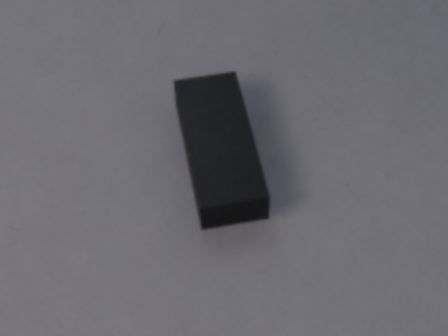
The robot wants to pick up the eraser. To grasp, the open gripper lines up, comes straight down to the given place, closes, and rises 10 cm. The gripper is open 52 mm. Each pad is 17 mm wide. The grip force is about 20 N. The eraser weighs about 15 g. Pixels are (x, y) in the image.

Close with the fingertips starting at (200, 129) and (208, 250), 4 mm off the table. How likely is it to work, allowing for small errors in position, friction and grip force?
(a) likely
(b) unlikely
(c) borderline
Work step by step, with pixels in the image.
Way in: a finger hits the eraser at (222, 109).
Answer: b
